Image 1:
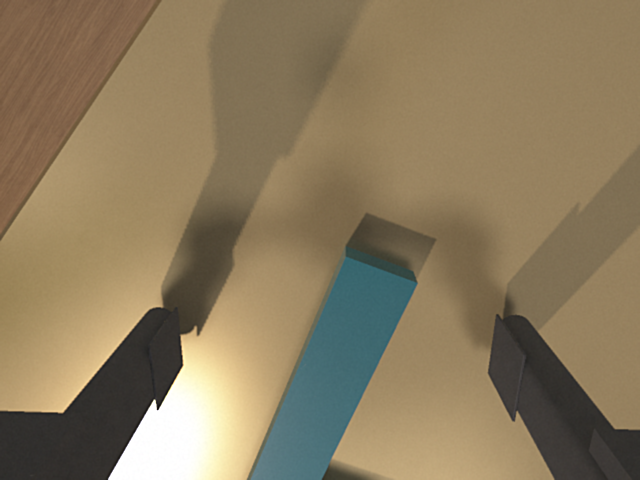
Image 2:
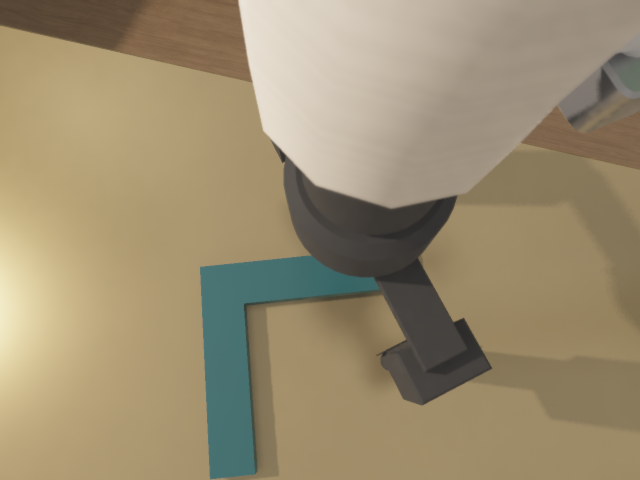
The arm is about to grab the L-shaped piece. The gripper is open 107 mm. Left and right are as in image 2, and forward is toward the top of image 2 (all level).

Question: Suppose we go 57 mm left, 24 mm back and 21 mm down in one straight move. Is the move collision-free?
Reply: No
